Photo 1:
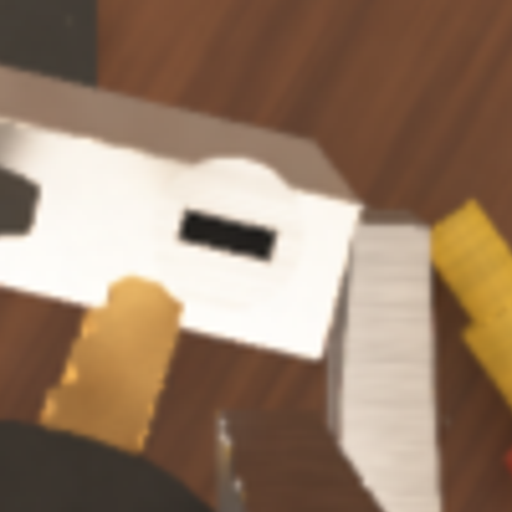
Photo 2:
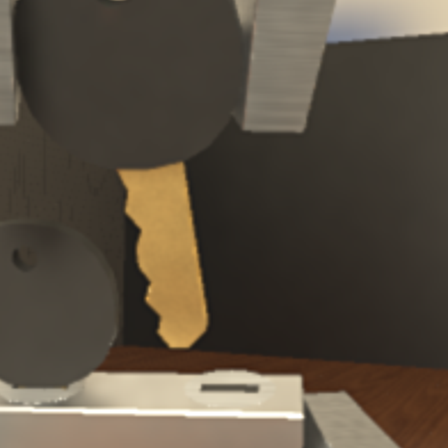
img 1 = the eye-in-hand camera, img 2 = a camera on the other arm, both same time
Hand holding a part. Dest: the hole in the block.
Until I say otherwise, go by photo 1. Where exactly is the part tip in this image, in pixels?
(141, 289)

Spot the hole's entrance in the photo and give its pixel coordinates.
(227, 235)

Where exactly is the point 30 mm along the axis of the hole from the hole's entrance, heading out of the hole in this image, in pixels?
(239, 289)

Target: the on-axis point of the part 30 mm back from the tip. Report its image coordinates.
(76, 459)

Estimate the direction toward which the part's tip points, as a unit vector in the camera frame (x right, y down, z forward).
[0.16, -0.51, 0.84]

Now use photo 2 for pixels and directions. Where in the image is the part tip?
(180, 342)

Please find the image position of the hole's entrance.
(229, 388)

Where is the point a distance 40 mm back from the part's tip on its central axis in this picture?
(132, 80)

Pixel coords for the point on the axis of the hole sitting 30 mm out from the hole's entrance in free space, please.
(228, 199)

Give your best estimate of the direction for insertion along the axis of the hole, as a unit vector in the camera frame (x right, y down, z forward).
[0.03, 0.91, 0.42]

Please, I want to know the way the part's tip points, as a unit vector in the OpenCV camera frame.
[0.15, 0.73, 0.66]

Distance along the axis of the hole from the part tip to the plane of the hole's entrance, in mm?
9.8 mm

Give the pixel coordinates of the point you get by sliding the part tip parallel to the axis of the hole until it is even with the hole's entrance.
(182, 400)

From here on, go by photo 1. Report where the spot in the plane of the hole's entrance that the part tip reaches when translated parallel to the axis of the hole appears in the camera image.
(142, 272)

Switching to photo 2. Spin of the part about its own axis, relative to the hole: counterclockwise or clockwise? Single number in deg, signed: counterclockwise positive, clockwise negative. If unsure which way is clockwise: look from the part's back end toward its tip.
-1

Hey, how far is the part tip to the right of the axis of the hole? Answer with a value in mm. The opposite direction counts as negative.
-7.5

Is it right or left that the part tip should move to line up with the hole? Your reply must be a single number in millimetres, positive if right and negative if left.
7.5

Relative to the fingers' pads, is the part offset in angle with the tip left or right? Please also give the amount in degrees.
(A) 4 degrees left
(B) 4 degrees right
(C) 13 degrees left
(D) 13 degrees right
D

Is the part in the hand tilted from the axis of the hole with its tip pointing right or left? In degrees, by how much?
right, 6 degrees

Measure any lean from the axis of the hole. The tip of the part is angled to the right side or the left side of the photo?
It is angled to the right side.

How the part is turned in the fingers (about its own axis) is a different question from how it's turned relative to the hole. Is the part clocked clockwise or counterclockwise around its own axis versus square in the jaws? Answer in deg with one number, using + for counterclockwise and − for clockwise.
-13

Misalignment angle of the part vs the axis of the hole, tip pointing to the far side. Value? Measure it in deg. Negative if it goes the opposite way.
17

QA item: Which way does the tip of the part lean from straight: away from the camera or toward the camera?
The tip leans 17° away from the camera.

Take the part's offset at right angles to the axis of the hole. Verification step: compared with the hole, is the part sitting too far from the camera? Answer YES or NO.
NO

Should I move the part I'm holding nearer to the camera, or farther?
I should move it farther.

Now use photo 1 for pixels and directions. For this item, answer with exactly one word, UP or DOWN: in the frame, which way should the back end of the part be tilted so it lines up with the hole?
UP

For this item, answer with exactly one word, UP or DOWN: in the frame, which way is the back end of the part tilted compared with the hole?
DOWN
